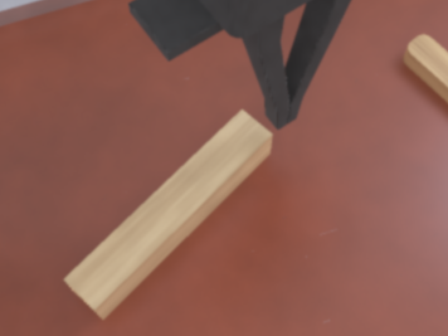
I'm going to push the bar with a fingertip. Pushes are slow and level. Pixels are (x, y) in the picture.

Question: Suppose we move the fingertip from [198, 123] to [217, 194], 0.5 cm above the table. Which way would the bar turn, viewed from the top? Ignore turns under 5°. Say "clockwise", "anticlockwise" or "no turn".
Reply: clockwise
